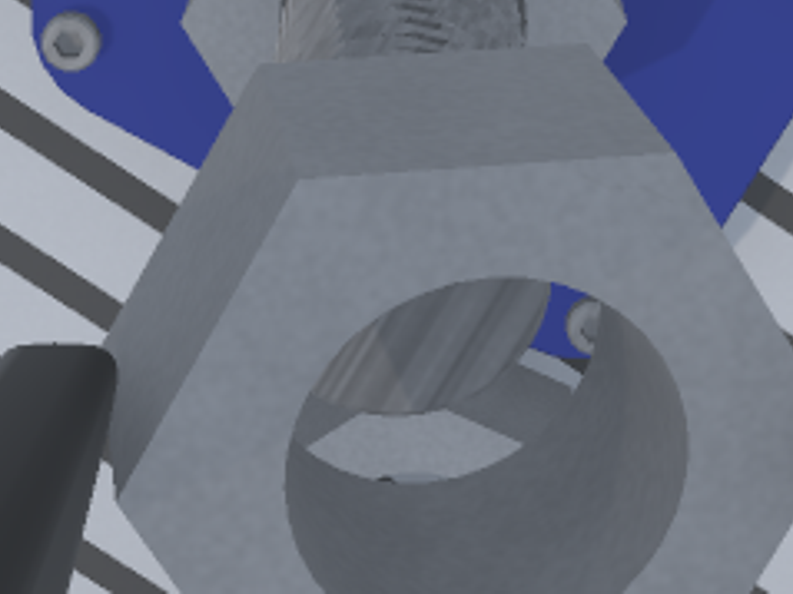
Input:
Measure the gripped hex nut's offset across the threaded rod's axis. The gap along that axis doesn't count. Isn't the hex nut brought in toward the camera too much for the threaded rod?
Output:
Yes
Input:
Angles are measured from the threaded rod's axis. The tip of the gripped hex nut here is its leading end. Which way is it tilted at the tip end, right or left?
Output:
left
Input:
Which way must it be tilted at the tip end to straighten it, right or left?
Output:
right
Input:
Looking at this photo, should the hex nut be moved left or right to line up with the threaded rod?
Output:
It should be moved left.
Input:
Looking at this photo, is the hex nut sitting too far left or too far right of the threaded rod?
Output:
It's sitting too far right.
